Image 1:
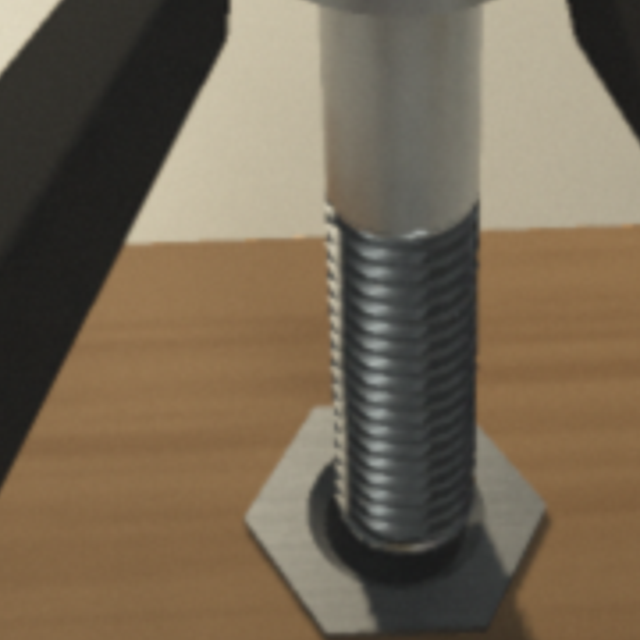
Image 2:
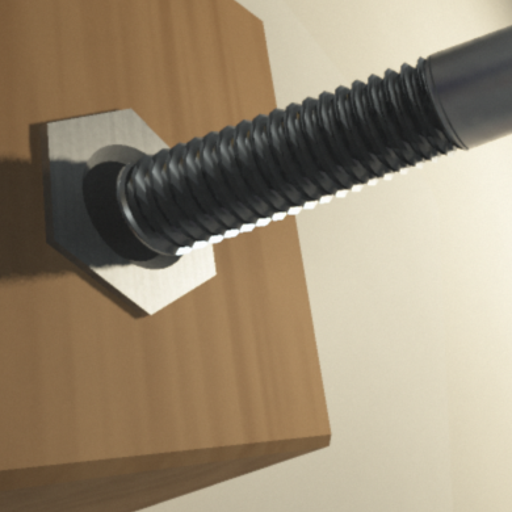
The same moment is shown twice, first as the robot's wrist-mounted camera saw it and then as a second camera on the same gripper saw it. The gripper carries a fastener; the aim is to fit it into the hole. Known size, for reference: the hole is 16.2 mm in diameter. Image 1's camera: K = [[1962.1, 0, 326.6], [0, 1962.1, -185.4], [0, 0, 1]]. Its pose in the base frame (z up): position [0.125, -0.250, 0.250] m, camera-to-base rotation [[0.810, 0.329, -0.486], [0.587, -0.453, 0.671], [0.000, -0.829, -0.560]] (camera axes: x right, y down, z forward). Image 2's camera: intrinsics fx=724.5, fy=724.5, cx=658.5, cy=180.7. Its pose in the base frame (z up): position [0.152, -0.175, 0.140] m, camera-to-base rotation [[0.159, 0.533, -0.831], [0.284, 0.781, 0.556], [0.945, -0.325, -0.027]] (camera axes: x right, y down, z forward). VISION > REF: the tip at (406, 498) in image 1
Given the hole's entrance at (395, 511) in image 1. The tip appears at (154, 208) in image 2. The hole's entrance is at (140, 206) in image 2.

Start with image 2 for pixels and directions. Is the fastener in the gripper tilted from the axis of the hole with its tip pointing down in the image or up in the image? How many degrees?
Down, 1°

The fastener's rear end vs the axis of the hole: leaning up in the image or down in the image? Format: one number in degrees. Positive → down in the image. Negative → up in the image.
-1

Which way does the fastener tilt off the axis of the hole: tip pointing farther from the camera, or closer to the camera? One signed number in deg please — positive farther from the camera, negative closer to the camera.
-2

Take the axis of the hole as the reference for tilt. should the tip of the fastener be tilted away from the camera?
yes

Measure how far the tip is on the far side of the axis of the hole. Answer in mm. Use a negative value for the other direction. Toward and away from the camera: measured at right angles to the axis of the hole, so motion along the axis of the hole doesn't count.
-1
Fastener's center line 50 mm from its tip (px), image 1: (402, 166)
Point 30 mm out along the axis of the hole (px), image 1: (401, 330)
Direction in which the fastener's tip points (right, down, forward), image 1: [0.03, 0.84, 0.53]
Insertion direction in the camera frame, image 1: [0.00, 0.83, 0.56]
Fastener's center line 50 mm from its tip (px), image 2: (463, 97)
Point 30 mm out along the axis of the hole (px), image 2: (323, 142)
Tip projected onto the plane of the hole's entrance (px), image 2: (141, 213)
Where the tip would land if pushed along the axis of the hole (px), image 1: (405, 510)
